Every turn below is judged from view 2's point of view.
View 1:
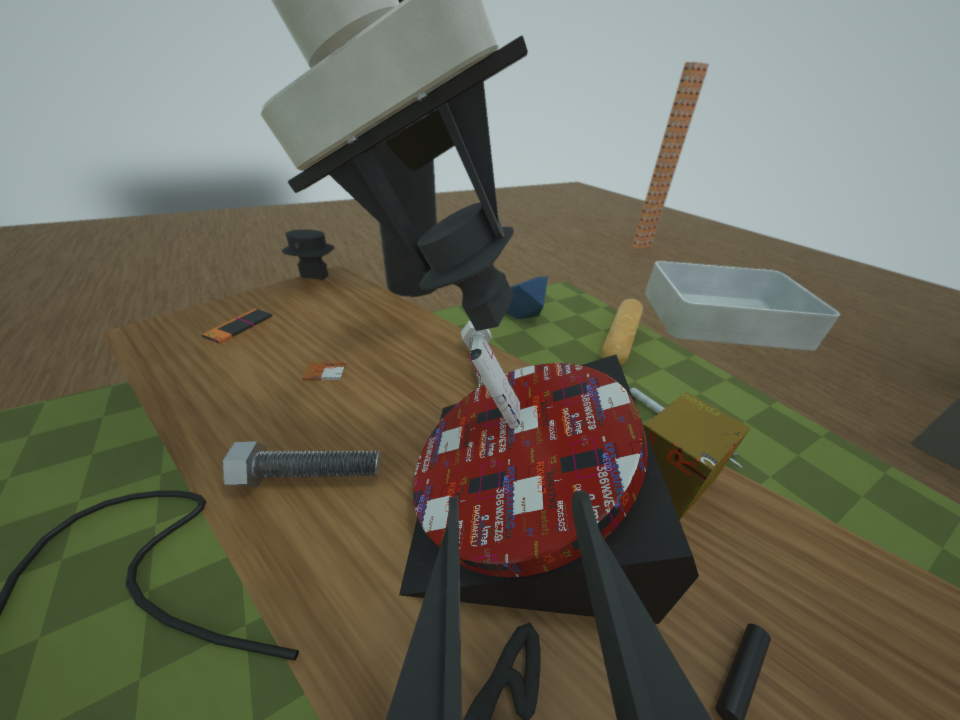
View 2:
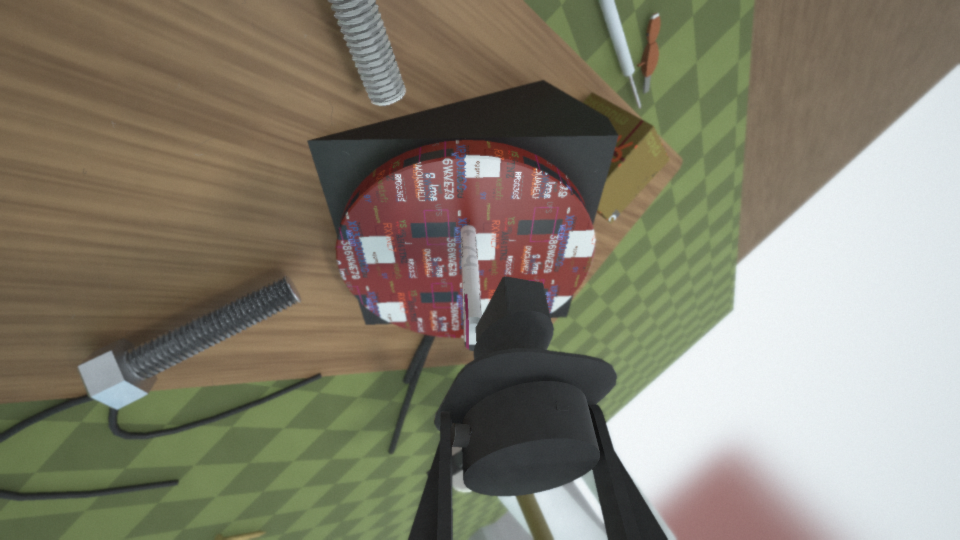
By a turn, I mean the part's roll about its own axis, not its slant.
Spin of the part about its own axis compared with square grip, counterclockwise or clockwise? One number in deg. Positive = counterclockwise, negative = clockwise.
-17
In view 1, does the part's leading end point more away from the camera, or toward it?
away
